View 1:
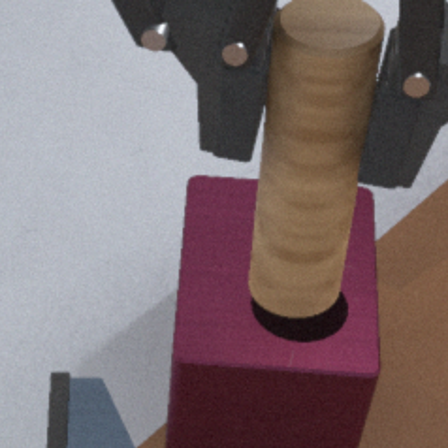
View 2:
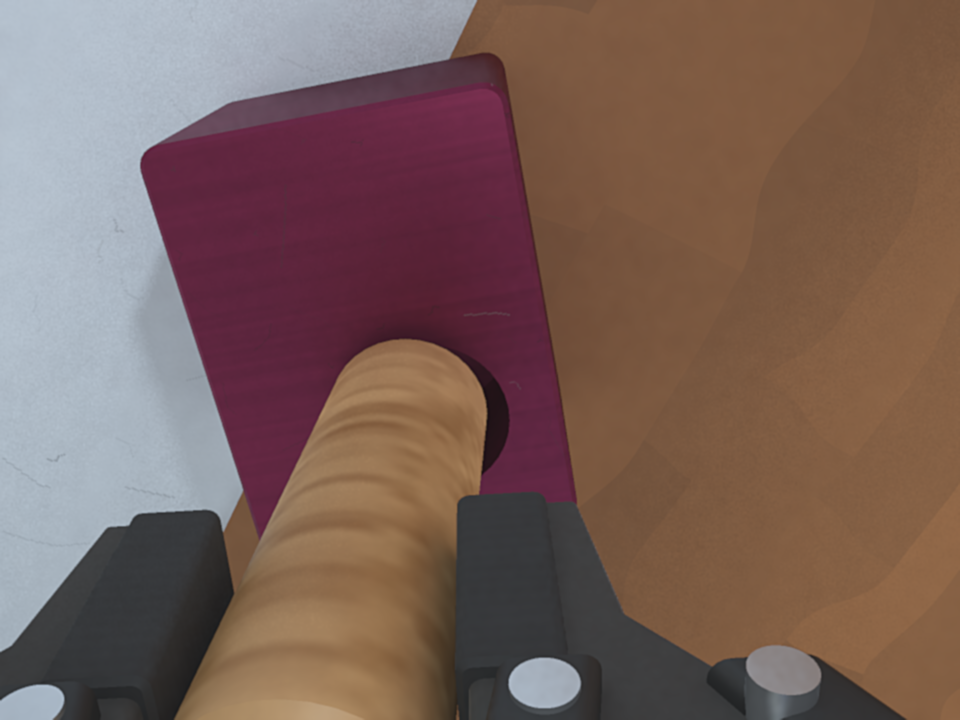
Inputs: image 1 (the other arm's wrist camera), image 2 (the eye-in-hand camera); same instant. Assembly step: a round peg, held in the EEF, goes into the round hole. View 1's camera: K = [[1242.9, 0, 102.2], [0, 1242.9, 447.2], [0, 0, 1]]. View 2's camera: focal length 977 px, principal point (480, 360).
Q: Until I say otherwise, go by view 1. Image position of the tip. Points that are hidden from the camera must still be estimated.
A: (293, 288)
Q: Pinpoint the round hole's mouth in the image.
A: (299, 305)
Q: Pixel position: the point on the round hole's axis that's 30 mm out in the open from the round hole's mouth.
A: (318, 207)
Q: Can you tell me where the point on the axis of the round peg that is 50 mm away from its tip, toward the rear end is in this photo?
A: (318, 106)
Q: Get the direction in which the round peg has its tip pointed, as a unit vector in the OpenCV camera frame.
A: [0.02, 0.62, 0.79]
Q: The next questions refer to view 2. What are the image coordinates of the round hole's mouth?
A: (427, 420)
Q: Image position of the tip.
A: (409, 409)
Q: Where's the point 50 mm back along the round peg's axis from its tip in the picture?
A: (342, 650)
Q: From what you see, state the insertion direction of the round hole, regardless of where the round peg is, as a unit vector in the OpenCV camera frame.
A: [0.01, -0.38, 0.92]
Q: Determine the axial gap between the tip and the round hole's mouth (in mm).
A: 2 mm
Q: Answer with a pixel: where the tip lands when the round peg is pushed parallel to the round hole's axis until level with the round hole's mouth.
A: (410, 401)
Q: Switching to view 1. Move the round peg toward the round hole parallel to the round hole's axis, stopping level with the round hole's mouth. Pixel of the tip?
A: (292, 294)
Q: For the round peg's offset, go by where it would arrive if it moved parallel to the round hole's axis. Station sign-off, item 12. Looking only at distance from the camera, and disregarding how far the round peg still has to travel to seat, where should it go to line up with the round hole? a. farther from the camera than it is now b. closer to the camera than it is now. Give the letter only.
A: b
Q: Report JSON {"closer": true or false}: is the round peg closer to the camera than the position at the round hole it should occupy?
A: {"closer": false}
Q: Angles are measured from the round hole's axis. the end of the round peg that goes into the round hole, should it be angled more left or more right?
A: left
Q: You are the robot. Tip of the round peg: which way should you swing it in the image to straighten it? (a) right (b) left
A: b
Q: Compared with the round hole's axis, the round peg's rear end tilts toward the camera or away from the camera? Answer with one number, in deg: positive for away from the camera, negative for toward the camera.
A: 1
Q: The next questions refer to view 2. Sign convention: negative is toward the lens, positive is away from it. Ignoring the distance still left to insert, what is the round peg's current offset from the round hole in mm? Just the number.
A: -2
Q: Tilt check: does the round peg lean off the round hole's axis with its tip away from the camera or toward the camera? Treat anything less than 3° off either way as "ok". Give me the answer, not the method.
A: ok
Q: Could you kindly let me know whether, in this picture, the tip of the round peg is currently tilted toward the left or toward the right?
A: The tip is tilted toward the right.
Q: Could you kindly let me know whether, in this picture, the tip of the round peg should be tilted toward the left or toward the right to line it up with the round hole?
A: The tip should be tilted toward the left.
